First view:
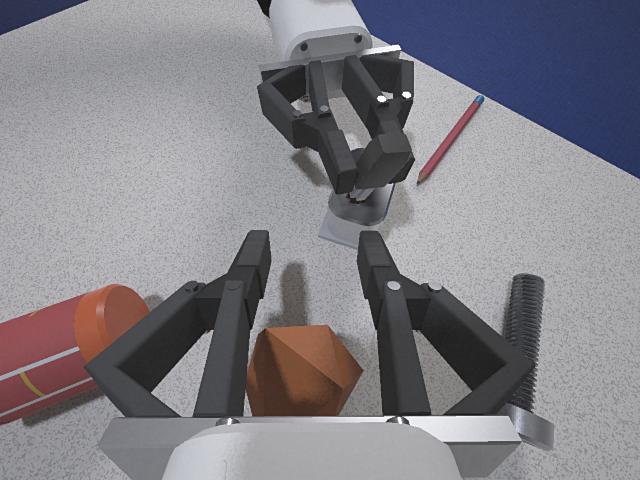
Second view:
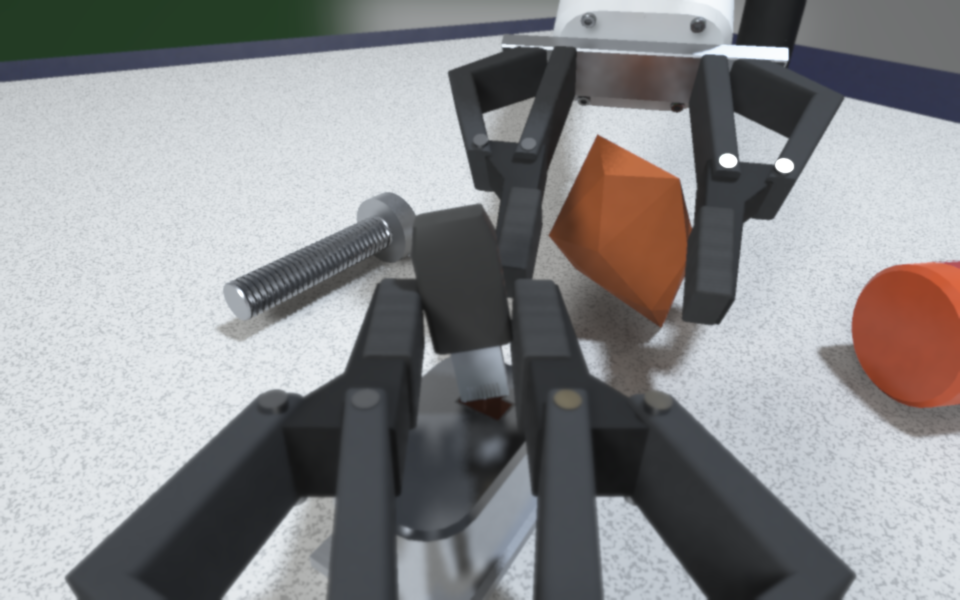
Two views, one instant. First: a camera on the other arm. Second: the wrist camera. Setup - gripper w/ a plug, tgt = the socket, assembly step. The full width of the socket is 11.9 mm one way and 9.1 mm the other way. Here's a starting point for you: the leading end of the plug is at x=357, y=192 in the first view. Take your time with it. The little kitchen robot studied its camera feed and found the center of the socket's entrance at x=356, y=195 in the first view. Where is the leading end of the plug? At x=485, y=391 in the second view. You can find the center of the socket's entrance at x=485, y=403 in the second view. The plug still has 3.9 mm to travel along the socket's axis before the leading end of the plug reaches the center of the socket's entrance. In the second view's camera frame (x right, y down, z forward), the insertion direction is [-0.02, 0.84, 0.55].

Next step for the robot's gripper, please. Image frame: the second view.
Tilt the plug's top 11° to the right and 8° toward the viewer, pivoting on its tip. Turn it 34° clockwise, as seen from its top. Then slide it straight in.

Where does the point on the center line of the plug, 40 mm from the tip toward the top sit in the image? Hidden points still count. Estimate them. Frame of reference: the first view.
x=389, y=150

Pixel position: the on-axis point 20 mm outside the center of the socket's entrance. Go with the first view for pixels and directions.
x=362, y=175

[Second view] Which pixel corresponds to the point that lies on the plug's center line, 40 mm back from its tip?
x=453, y=238

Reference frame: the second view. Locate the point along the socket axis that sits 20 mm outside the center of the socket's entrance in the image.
x=487, y=338

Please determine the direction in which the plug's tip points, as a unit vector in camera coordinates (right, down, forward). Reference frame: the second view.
[0.18, 0.89, 0.42]

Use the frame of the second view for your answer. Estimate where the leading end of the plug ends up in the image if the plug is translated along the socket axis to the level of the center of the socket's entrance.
x=484, y=402

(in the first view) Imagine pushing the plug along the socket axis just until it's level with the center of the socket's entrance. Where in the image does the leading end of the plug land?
x=357, y=196

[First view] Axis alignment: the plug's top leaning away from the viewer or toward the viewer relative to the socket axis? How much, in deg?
toward, 2°

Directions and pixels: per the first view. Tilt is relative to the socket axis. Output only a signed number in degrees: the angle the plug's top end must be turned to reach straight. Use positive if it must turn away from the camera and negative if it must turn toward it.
2
